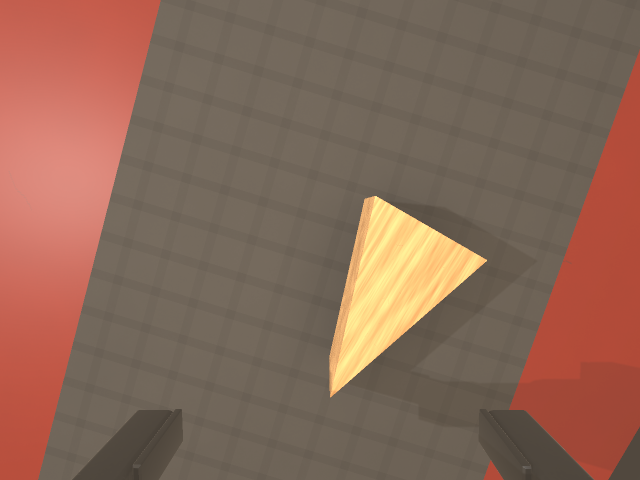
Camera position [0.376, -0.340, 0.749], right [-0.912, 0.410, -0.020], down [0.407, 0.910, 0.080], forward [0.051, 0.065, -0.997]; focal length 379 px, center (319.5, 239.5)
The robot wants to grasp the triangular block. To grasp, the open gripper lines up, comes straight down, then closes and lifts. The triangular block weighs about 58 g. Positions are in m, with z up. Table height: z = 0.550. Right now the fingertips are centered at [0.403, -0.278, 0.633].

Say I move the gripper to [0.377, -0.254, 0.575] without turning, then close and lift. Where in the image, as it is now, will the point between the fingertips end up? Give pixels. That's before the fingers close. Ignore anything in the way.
[399, 379]

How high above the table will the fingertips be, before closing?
0.025 m

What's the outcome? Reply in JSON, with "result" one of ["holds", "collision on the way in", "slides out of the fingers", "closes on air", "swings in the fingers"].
{"result": "holds"}

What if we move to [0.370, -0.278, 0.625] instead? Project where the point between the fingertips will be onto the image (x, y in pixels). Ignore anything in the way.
[418, 373]
